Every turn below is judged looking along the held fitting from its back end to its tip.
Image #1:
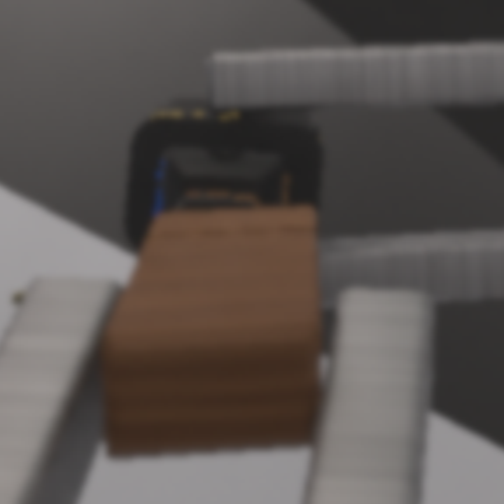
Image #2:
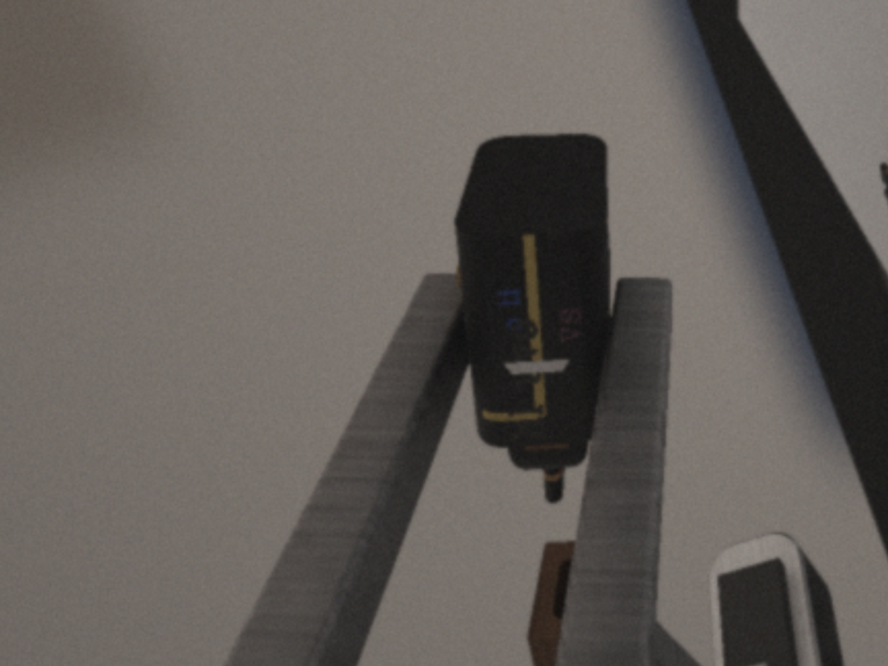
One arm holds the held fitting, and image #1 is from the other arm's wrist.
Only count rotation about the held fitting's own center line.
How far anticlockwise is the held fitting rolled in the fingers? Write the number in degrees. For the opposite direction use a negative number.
6

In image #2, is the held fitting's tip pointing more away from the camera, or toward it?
away
